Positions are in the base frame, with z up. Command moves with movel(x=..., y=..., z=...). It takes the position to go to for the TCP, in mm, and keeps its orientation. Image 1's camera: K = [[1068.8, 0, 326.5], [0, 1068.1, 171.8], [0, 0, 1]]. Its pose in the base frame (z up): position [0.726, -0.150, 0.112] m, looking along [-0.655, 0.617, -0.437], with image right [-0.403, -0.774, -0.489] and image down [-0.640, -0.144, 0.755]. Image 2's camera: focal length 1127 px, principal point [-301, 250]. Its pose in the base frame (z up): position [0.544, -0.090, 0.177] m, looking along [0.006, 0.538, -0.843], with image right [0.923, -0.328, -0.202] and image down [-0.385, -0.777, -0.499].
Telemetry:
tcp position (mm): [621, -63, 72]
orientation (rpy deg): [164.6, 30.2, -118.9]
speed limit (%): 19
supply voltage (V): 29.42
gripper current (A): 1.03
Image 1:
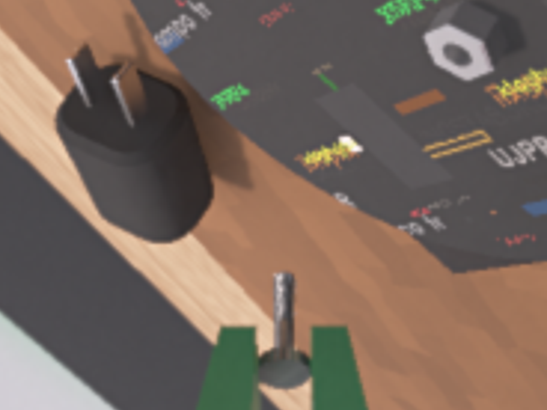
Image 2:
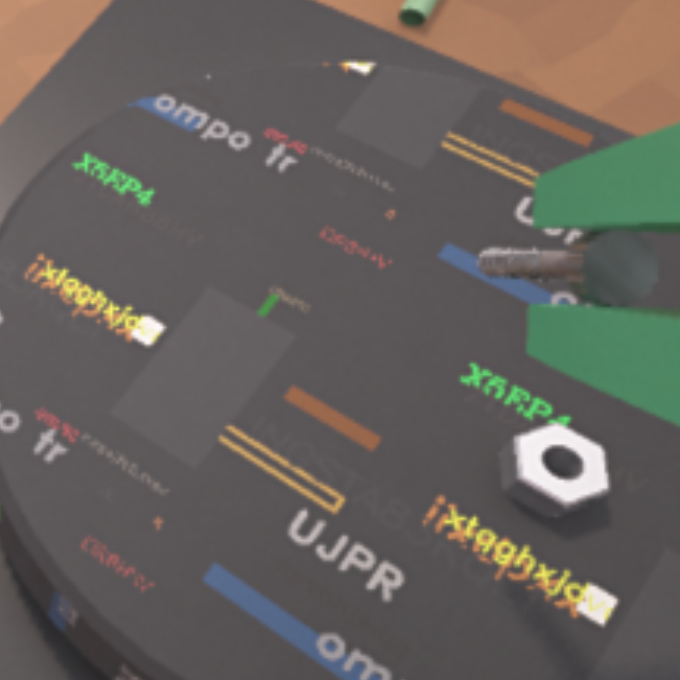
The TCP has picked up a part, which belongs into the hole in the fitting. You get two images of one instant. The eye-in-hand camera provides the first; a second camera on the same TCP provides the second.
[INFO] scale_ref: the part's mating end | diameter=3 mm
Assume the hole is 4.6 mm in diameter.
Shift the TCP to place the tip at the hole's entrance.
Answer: movel(x=633, y=-79, z=38)
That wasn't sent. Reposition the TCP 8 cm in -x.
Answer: movel(x=541, y=-63, z=72)
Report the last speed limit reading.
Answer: 19%
